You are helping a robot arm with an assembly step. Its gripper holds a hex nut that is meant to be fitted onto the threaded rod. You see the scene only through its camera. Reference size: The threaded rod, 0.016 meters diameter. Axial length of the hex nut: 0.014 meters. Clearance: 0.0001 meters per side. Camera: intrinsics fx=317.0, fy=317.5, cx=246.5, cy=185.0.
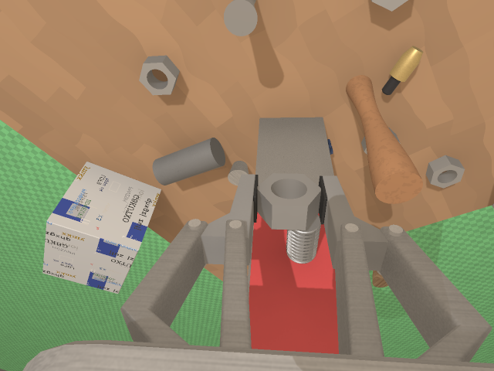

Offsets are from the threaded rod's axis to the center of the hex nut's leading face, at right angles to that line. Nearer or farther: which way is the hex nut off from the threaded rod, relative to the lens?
Farther

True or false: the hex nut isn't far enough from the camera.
False

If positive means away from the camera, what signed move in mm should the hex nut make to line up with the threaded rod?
-1.6 mm

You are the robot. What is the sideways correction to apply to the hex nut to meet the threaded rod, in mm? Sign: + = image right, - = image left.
+8.1 mm

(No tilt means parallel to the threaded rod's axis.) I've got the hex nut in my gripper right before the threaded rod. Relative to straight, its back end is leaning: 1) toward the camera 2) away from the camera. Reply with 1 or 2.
2

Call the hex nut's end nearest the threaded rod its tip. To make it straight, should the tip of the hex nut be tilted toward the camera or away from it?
The tip should be tilted 10° away from the camera.
